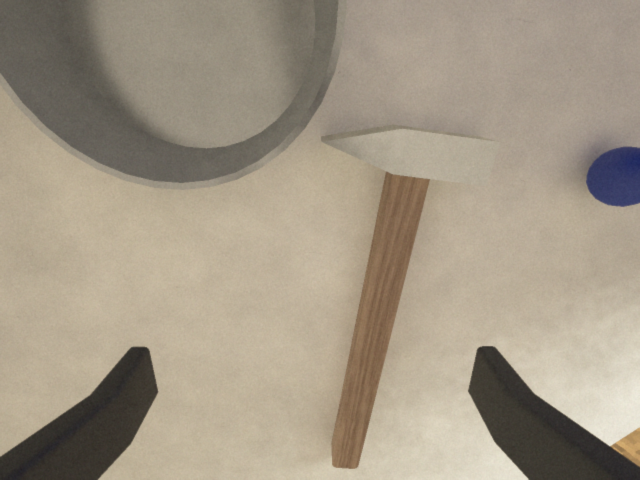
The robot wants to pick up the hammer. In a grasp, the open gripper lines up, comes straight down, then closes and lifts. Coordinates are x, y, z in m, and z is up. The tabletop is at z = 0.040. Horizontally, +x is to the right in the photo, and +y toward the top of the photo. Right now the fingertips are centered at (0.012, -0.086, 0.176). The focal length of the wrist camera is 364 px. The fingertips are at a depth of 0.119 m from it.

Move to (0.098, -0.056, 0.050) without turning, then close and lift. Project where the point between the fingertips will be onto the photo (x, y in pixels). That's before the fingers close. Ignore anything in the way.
(454, 184)

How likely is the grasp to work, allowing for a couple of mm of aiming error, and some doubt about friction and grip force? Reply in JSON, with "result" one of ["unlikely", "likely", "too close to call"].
{"result": "likely"}

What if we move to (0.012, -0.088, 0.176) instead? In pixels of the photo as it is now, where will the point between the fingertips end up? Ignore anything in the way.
(314, 374)

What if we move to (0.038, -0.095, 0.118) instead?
(369, 298)

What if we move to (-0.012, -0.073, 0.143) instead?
(256, 285)

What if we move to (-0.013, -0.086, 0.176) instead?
(237, 371)

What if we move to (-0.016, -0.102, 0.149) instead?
(248, 355)

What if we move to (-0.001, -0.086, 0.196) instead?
(267, 423)

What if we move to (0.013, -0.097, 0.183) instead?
(317, 412)
